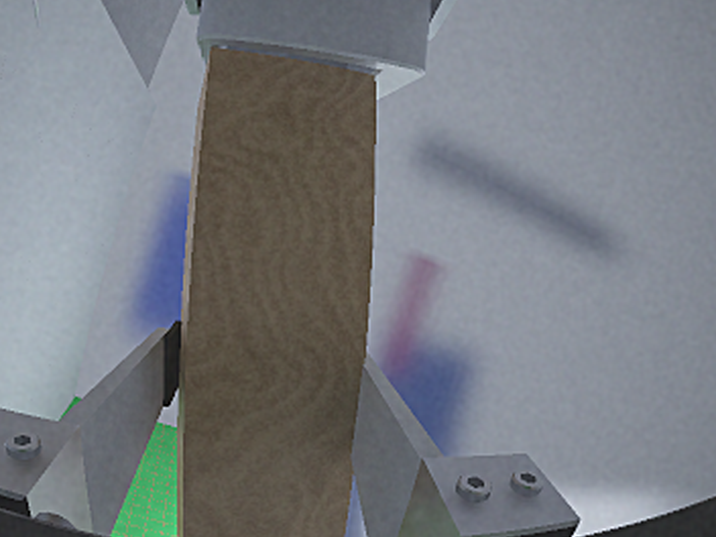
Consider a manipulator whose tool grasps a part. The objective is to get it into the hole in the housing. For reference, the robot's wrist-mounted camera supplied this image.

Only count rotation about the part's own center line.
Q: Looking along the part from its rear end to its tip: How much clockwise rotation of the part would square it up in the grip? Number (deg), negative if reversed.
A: -12
